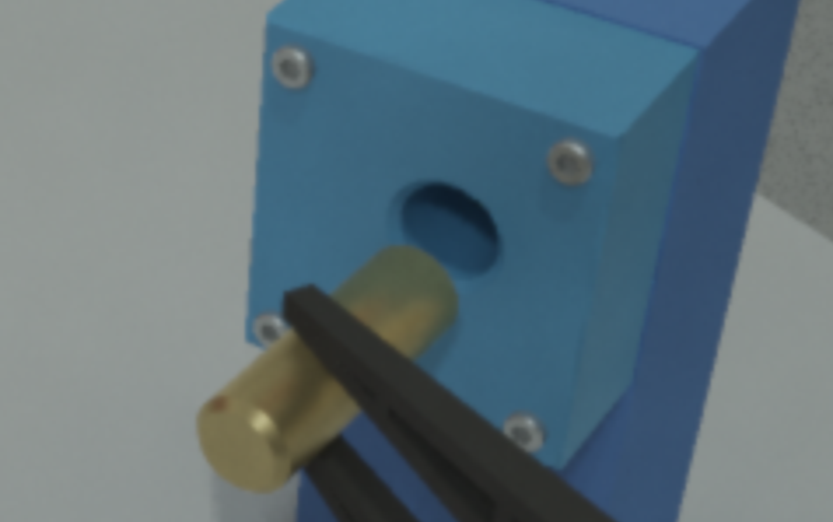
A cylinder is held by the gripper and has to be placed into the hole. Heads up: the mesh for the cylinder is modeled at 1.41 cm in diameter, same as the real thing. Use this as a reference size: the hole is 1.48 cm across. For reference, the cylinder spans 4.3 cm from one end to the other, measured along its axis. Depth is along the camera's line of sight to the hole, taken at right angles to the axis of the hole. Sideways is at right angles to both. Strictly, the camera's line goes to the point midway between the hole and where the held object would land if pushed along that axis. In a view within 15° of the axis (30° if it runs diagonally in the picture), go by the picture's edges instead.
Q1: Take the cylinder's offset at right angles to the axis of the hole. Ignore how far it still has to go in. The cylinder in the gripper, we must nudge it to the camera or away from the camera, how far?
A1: To the camera, 3.3 mm.
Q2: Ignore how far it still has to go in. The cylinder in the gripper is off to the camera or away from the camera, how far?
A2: Away from the camera, 3.3 mm.
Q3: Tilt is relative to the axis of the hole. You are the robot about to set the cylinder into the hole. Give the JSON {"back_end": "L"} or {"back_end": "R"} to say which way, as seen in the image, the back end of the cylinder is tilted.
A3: {"back_end": "L"}
